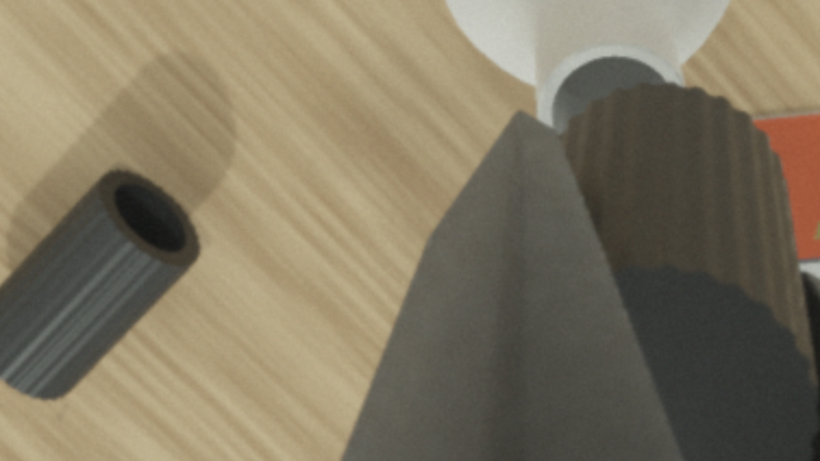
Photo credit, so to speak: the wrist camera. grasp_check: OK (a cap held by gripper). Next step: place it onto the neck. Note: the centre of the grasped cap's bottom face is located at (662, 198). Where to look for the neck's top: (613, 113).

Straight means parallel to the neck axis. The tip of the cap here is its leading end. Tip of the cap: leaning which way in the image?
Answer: Right
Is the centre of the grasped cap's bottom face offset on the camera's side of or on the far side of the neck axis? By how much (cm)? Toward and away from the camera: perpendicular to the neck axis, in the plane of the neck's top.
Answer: 0.05 cm to the far side
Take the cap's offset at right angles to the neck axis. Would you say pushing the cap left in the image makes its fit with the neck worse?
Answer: No
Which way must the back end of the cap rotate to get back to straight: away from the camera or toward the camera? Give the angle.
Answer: Away from the camera, 4°
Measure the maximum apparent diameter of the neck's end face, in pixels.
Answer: 152
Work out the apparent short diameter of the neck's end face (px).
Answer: 138
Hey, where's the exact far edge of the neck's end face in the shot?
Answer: (625, 181)
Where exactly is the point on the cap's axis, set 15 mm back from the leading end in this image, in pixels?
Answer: (660, 295)
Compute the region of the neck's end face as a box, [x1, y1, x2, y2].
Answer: [538, 43, 689, 181]
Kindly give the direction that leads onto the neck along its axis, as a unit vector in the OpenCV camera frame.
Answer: [0.00, -0.32, 0.95]
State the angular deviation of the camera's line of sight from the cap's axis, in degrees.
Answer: 24
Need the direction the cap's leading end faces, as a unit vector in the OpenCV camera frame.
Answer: [0.10, -0.26, 0.96]
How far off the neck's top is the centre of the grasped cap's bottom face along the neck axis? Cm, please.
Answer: 1.46 cm
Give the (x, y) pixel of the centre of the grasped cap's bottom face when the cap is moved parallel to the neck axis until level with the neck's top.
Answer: (646, 113)
